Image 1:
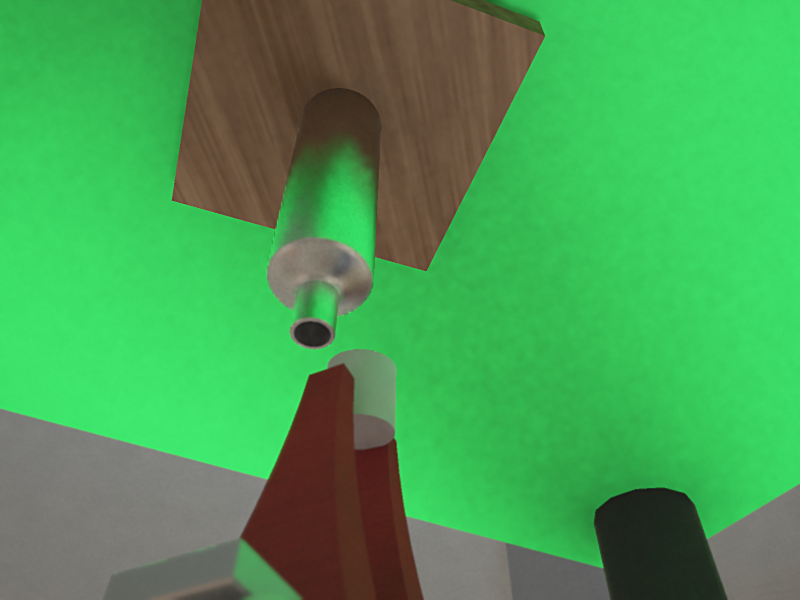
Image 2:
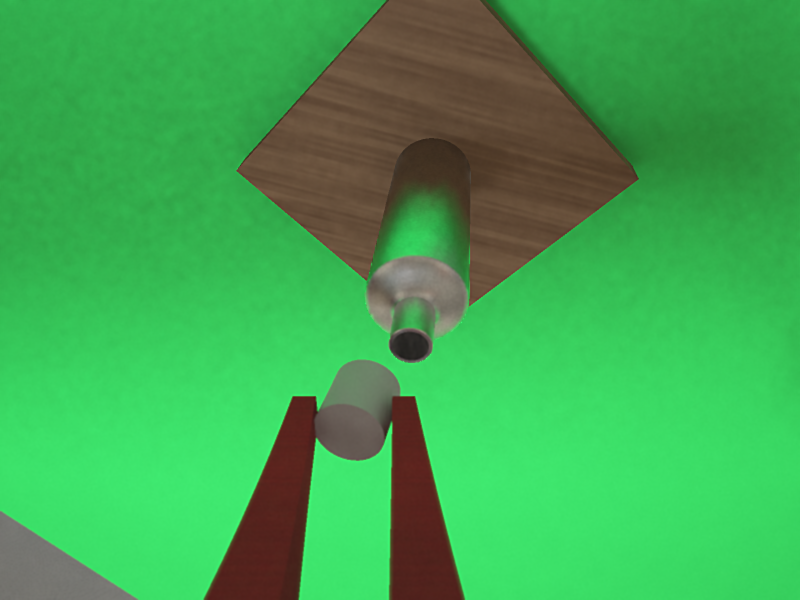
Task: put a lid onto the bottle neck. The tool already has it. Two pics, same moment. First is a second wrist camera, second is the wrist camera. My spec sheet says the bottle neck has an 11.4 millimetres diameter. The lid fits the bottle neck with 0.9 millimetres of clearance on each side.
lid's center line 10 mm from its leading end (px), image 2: [357, 411]
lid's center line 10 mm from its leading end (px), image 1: [359, 403]
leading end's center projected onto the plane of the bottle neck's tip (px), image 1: [362, 350]
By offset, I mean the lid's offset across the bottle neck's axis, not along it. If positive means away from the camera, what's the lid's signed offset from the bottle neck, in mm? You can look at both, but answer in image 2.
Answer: +10.2 mm
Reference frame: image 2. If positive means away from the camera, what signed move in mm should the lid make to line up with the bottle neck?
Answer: -10.2 mm
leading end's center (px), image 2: [368, 386]
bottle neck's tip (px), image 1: [312, 334]
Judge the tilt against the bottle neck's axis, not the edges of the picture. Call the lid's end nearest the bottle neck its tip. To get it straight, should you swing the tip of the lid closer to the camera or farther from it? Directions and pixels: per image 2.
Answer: closer
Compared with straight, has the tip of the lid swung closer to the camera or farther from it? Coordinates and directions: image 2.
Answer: farther
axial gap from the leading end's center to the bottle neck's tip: 6.0 mm
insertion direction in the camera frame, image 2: [0.09, -0.56, 0.82]
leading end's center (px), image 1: [361, 368]
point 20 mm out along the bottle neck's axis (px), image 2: [403, 400]
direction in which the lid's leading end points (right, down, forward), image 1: [0.01, -0.77, 0.63]
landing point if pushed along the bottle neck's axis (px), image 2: [371, 371]
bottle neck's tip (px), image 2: [410, 346]
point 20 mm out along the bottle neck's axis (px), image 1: [303, 397]
